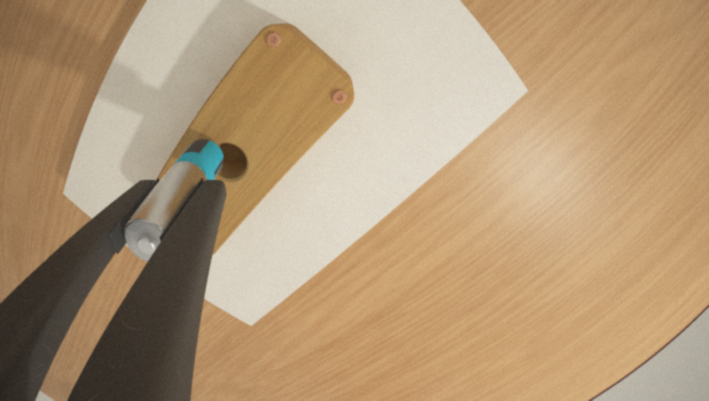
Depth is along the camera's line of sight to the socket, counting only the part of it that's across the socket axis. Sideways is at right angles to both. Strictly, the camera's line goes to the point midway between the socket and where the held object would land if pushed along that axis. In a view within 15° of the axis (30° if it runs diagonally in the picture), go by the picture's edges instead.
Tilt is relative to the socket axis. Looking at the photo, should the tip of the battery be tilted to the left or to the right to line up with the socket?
To the right.

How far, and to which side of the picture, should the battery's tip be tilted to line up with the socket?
2° to the right

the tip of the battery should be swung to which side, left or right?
right

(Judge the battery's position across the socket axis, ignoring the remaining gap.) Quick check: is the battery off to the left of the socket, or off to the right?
It's off to the left.

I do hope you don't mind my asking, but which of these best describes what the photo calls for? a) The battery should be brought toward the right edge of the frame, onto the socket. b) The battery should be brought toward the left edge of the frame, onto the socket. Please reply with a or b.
a
